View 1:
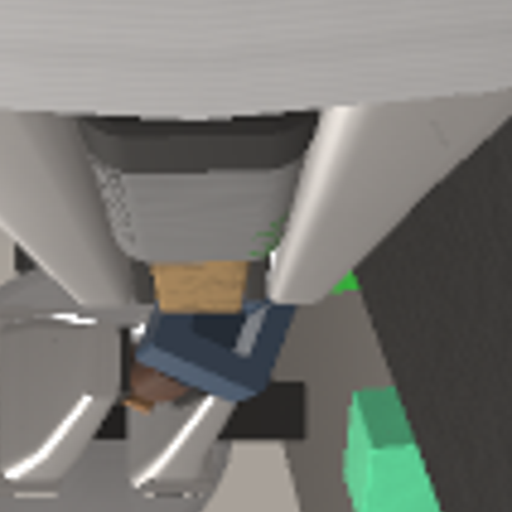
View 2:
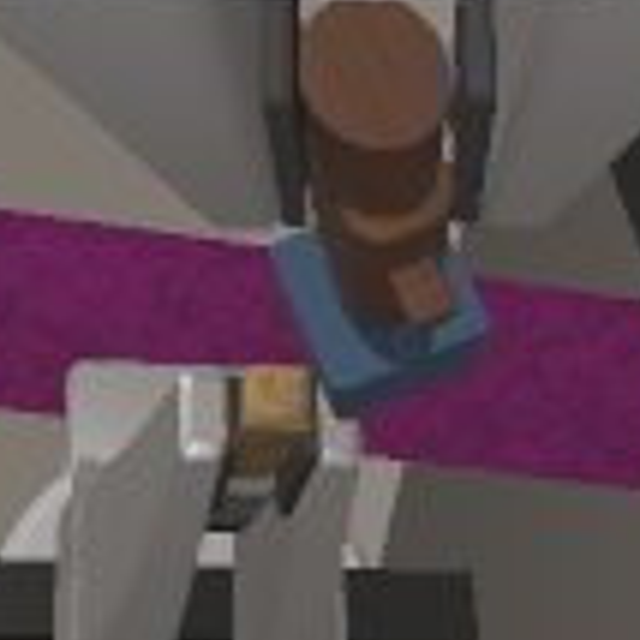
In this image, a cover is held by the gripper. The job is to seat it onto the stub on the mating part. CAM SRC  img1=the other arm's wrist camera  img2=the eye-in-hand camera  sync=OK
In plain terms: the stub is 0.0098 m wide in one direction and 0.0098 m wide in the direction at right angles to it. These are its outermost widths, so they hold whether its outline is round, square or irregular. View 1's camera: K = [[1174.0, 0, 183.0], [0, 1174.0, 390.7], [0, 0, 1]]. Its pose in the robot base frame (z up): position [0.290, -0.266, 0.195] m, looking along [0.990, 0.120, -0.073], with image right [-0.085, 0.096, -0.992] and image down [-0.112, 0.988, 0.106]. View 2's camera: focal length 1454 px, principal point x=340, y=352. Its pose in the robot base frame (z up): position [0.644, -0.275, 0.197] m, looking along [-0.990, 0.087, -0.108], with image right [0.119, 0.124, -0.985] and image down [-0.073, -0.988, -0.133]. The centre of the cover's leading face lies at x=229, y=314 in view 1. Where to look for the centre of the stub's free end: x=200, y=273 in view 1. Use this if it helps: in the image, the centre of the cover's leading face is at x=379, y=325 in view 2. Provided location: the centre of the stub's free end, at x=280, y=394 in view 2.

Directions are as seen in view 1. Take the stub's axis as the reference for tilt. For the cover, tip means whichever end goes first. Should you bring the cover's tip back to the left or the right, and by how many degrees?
The left, 15°
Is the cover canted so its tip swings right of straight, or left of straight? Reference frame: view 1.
Right
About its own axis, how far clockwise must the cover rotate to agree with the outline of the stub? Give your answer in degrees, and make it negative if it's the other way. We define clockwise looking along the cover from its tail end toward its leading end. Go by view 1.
23
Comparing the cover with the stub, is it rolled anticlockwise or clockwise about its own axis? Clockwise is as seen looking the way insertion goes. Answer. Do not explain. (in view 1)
anticlockwise
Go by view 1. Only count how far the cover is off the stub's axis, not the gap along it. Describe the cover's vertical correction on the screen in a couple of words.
Move it down
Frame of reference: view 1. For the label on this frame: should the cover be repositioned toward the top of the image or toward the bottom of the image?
Bottom
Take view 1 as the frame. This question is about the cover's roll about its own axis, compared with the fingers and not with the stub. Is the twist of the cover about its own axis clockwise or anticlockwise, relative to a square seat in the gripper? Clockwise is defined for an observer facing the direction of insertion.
anticlockwise
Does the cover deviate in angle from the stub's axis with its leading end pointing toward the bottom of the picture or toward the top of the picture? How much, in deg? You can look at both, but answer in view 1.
0°
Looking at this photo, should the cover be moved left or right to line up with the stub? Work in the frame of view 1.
It should be moved left.
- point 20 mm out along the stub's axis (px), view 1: x=201, y=305
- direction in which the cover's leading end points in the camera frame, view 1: [0.24, -0.12, -0.96]
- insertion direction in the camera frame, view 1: [-0.02, -0.12, -0.99]
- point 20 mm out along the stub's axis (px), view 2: x=307, y=354
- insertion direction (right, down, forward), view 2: [-0.22, 0.30, 0.93]
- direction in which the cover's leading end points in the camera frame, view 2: [0.03, 0.30, 0.95]
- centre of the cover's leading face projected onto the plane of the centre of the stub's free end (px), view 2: x=309, y=414
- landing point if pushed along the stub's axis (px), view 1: x=237, y=249
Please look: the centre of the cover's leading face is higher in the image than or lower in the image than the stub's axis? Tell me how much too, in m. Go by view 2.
lower, 0.003 m
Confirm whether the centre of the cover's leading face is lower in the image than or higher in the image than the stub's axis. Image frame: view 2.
lower
